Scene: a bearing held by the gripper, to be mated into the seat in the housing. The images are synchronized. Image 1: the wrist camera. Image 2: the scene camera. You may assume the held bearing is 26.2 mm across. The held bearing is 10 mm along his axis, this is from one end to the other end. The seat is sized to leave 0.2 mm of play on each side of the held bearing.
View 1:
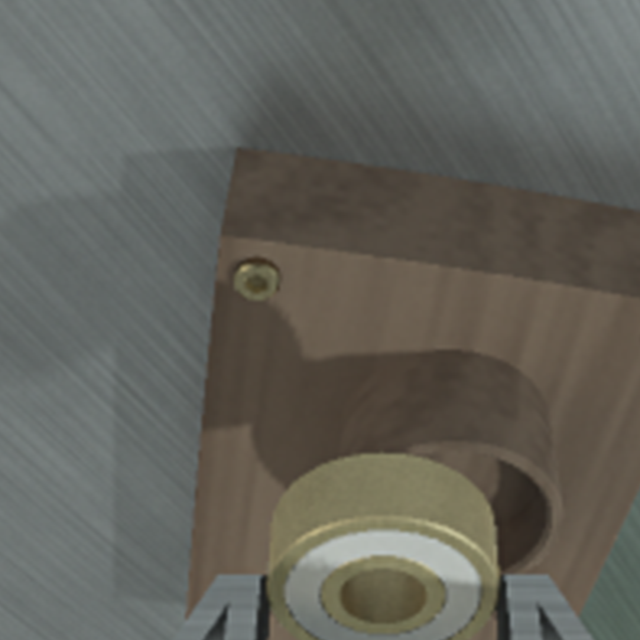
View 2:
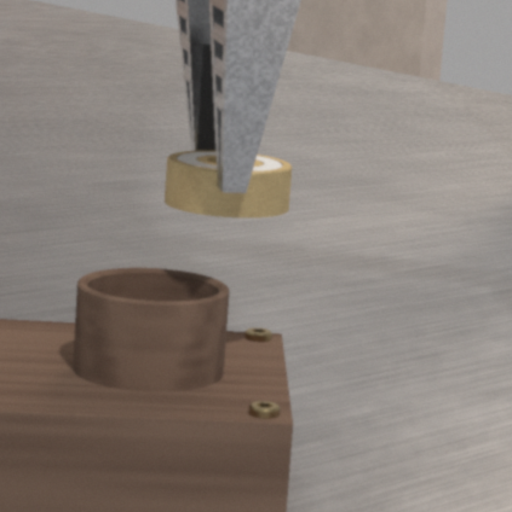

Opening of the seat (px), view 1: (450,525)
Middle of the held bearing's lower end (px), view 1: (383,533)
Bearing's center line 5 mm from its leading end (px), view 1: (383,565)
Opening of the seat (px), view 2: (154,284)
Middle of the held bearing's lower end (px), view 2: (227,205)
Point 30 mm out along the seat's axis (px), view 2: (162,141)
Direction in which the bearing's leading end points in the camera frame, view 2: [-0.10, 0.98, 0.19]
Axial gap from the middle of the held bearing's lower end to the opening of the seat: 15 mm
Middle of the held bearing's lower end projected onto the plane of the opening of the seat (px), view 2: (222,275)
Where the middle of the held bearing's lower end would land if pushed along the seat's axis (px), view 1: (383,441)
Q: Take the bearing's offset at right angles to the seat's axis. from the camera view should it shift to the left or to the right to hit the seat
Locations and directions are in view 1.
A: to the right
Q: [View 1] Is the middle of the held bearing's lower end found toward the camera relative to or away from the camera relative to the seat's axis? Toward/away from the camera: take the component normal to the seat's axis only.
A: Toward
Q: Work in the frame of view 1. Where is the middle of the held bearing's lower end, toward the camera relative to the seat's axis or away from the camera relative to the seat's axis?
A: Toward
